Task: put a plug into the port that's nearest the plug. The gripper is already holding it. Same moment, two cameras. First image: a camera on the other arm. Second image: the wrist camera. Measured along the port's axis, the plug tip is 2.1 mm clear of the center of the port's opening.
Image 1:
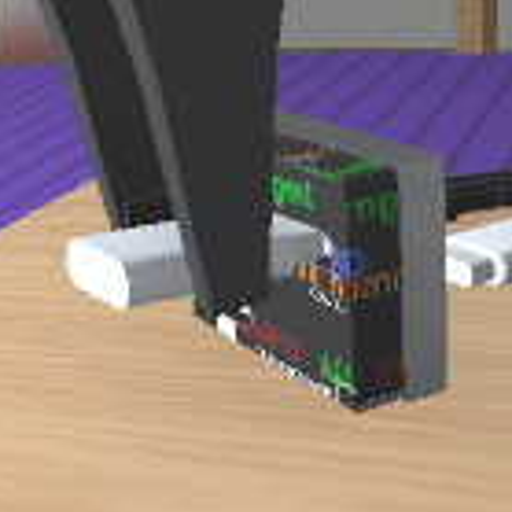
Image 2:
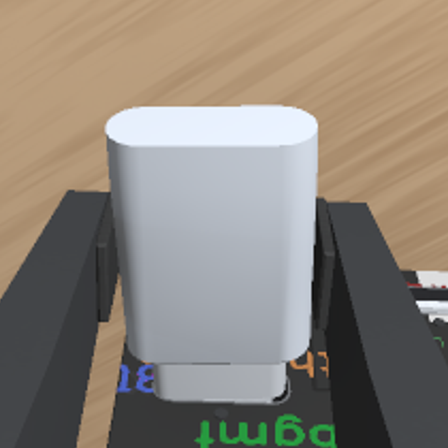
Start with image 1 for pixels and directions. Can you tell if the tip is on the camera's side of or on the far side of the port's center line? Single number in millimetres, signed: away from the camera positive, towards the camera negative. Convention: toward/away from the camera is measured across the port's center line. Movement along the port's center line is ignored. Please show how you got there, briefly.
Image 1: tip at (297, 236), port at (305, 243)
Image 2: tip at (220, 383), port at (221, 385)
Let g be the gap along the axis, d the offset away from image 1's camera, and s the offset downward in image 1
s ≈ -1.8 mm
In image 1 it looks 1.3 mm out along the axis: 0.87 g + 0.48 d = 1.3
In image 2 it looks -0.3 mm across the axis (right is positive): 0.93 d - 0.36 s = -0.3
Solving: g = 2.1 mm, d = -1.0 mm
=> -1.0

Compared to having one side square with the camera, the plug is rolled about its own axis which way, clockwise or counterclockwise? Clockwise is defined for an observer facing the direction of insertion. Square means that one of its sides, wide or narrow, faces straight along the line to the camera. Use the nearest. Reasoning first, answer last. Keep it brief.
Across its tip, its midline runs from (296, 251) to (297, 220)
Square to the camera, that would run from (299, 251) to (294, 220)
So it's rolled about 18° clockwise
=> clockwise

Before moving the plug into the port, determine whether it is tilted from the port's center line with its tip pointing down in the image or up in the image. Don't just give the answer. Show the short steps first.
Tip at (297, 236)
30 mm back along its center line: (165, 260)
If it were straight, that would be at (161, 270)
The difference has a component of 9.5 px up in the image
At about 5.27 px/mm, that's 9.5 / 5.27 = 1.8 mm
Its tail end leans asin(1.8 / 30) = 3° that way, so its tip points down in the image
=> down

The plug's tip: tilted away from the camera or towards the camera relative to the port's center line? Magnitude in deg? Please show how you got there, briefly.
If it were straight, the plug would be seen about 61° from end-on
It's seen about 57° from end-on
Its tail end leans 61 - 57 = 4° towards the camera, so its tip points away from the camera
=> away, 4°

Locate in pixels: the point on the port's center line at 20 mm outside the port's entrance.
(218, 265)

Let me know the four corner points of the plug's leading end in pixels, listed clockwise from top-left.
(270, 211), (325, 231), (324, 262), (270, 241)

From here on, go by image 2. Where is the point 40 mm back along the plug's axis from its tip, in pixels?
(212, 156)

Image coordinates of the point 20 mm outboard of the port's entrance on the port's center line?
(227, 276)

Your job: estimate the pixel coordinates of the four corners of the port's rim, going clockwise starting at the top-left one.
(157, 367), (286, 371), (288, 403), (153, 399)

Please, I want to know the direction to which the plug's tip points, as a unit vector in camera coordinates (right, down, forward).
[0.00, 0.82, 0.58]

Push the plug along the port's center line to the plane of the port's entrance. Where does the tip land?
(219, 394)

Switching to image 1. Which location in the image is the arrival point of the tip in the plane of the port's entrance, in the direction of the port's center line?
(306, 234)

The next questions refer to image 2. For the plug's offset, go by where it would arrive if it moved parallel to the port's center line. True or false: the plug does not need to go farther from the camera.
False

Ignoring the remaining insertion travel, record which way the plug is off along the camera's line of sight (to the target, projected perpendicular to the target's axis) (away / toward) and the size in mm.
Toward, 2.0 mm

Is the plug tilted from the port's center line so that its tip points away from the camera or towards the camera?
away
